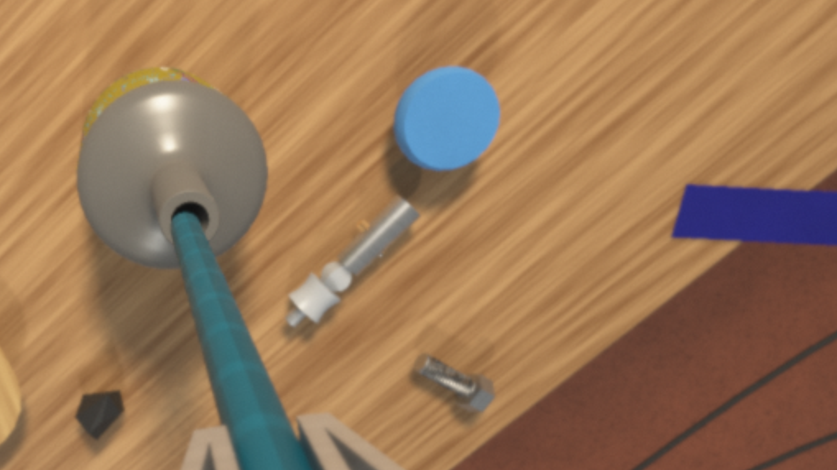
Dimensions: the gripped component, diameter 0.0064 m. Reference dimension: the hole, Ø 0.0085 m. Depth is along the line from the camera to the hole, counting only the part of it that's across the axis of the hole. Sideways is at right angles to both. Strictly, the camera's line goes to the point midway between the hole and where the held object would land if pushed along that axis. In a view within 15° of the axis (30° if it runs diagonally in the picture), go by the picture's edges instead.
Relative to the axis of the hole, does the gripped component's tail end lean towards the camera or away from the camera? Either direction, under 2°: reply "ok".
towards
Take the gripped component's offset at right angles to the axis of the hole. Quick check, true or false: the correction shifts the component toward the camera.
False
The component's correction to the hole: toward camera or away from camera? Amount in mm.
Away from camera, 1.5 mm.
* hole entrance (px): [190, 220]
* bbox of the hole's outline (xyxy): [170, 201, 209, 238]
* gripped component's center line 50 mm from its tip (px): [211, 301]
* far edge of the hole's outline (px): [196, 237]
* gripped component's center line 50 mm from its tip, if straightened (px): [221, 320]
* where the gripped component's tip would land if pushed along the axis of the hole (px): [180, 216]
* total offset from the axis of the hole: 2.2 mm
